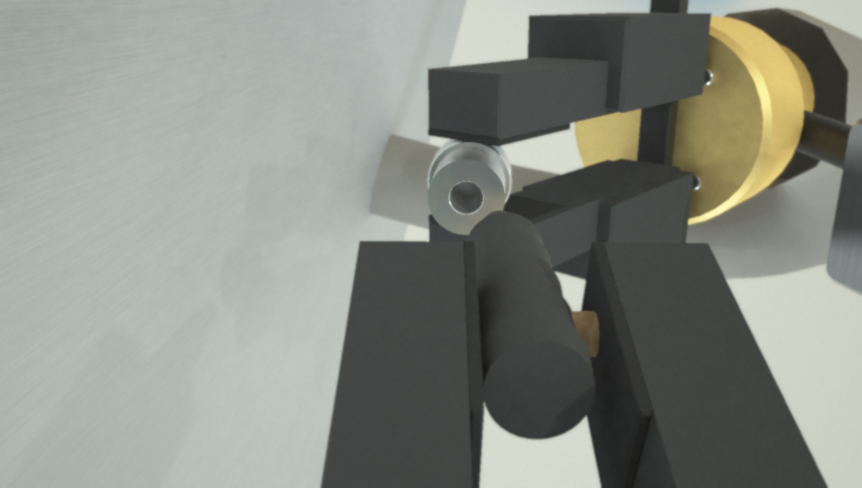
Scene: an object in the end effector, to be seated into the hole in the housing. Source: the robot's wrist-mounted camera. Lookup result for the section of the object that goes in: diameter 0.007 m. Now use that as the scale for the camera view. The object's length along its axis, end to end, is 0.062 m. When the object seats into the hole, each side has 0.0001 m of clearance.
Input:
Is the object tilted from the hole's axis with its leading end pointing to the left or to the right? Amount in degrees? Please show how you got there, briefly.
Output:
Leading end at (498, 227)
50 mm back along its center line: (527, 342)
If it were straight, that would be at (495, 341)
The difference has a component of 31.4 px to the right
At about 7.83 px/mm, that's 31.4 / 7.83 = 4.0 mm
Its tail end leans asin(4.0 / 50) = 5° that way, so its leading end points to the left
Answer: left, 5 degrees
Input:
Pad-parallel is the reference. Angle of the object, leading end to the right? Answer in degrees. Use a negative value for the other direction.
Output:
0
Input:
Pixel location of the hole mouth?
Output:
(466, 198)
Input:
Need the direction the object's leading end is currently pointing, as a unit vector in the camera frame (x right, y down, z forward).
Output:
[0.01, -0.32, 0.95]
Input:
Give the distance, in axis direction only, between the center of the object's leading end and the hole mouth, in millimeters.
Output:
17.2 mm
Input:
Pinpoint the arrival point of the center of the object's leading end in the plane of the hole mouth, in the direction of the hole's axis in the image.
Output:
(499, 203)
